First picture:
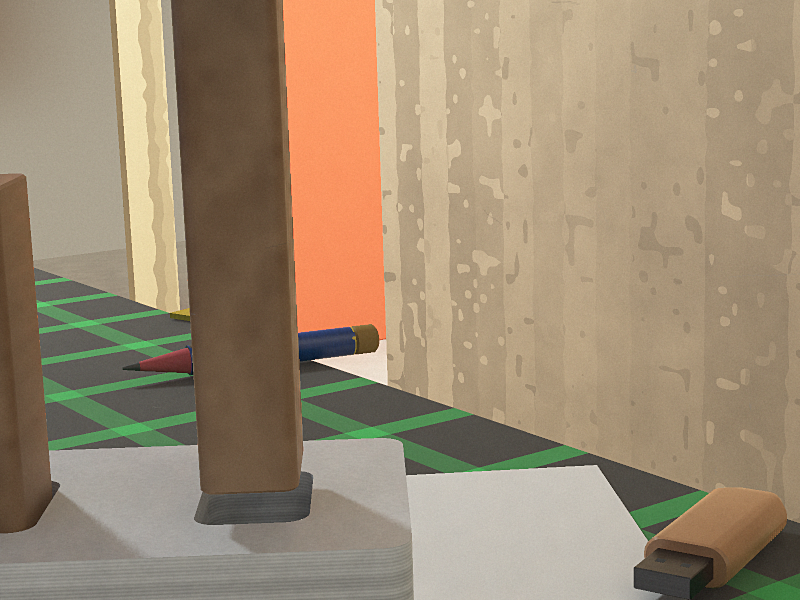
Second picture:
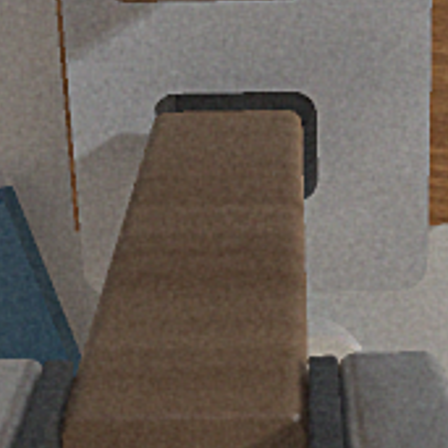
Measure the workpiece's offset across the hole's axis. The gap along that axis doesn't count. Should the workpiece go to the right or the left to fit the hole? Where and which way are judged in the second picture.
It should go to the right.
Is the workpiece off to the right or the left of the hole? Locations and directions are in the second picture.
It's off to the left.
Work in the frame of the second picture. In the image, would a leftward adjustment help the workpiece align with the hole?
No
